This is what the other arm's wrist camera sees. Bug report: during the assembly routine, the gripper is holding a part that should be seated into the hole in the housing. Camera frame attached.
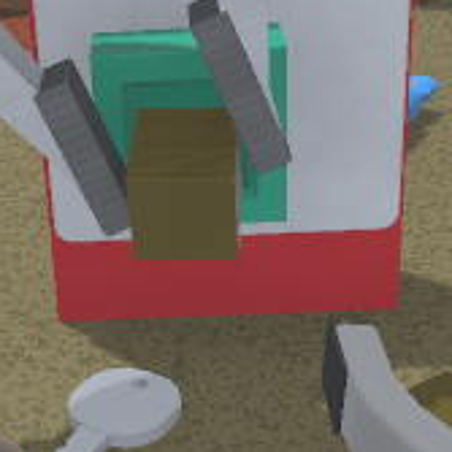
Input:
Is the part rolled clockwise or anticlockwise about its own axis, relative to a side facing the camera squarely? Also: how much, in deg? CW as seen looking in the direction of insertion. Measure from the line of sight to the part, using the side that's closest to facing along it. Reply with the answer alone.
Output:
8.4 degrees anticlockwise
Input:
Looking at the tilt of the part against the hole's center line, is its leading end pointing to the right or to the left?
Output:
Right
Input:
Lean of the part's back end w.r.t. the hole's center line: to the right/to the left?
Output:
Left
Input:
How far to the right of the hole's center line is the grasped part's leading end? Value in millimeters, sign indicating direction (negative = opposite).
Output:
0
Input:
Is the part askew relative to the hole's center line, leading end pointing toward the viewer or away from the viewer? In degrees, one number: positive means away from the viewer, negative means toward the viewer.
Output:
-13.1
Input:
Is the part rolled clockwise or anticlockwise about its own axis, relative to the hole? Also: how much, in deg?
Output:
1.4 degrees anticlockwise
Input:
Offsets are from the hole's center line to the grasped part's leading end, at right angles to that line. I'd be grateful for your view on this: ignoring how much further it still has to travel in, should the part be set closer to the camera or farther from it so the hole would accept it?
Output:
farther
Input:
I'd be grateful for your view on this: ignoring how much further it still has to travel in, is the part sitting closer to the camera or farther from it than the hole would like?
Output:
closer
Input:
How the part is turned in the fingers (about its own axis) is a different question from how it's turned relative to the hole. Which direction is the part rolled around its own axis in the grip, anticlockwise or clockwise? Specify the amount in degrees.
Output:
19.1 degrees clockwise
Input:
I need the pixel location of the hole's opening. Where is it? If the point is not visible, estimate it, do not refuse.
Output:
[191, 141]
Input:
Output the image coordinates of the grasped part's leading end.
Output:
[190, 147]
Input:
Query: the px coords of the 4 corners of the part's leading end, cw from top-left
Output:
[137, 108], [238, 106], [242, 185], [145, 186]
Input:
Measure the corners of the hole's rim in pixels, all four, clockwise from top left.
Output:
[129, 90], [249, 84], [250, 191], [136, 196]
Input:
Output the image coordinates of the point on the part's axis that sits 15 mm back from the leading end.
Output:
[186, 188]
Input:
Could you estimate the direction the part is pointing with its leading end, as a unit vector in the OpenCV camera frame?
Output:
[0.14, -0.64, 0.76]
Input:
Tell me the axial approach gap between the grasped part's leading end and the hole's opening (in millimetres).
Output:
6
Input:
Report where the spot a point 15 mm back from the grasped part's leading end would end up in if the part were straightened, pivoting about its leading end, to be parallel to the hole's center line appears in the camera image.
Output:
[193, 175]
